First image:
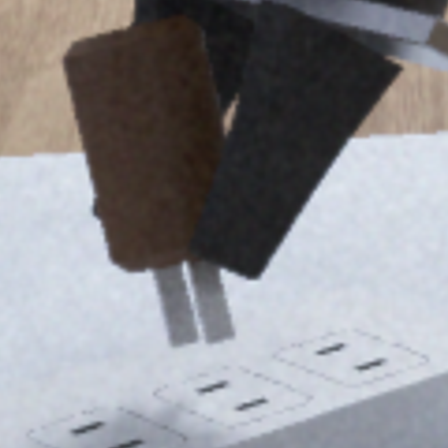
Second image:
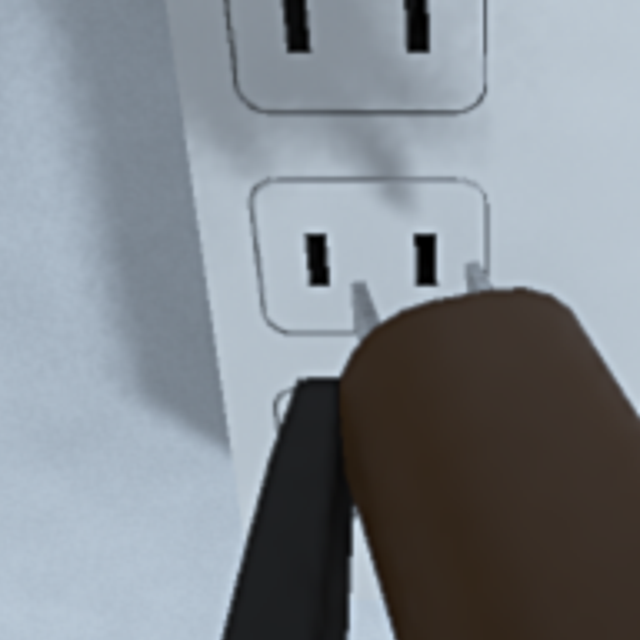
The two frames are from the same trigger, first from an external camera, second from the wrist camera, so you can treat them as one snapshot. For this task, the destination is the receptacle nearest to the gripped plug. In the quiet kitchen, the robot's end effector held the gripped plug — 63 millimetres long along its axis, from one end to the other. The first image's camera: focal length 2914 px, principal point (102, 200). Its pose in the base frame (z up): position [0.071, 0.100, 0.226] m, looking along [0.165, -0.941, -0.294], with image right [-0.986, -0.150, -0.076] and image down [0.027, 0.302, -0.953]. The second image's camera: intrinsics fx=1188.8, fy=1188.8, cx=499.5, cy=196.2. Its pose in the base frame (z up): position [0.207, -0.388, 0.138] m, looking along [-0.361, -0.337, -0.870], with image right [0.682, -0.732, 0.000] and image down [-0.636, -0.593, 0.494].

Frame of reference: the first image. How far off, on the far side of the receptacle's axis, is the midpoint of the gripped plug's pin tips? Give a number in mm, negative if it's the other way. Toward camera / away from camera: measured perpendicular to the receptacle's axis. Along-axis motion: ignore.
4
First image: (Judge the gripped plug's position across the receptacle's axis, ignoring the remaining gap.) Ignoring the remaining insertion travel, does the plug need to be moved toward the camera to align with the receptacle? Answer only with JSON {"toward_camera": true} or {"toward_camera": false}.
{"toward_camera": true}
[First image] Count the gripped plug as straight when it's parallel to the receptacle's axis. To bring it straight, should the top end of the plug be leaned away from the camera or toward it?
Lean it 15 degrees toward the camera.
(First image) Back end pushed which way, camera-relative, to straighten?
Toward the camera.
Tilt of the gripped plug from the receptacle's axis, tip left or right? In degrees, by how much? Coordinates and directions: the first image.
Right, 10 degrees
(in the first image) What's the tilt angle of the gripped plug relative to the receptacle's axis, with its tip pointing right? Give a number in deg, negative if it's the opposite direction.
10
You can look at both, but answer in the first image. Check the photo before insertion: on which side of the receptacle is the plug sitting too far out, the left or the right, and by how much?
The left, 5 mm
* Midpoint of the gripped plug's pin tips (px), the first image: (203, 343)
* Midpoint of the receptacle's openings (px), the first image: (232, 396)
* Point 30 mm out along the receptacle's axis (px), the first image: (222, 250)
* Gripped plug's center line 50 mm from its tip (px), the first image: (143, 94)
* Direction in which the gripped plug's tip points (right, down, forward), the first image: [0.23, 0.97, 0.03]
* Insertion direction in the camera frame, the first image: [0.08, 0.95, 0.29]
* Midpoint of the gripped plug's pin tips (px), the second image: (415, 293)
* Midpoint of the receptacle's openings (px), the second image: (371, 259)
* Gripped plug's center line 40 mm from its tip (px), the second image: (536, 562)
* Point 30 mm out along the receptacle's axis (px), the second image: (342, 429)
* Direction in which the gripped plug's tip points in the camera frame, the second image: [-0.30, -0.48, 0.82]
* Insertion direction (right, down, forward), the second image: [0.00, -0.49, 0.87]
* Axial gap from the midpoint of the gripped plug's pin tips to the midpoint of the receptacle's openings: 10 mm
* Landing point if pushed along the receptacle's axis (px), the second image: (421, 245)
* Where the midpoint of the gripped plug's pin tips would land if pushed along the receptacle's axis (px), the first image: (206, 391)
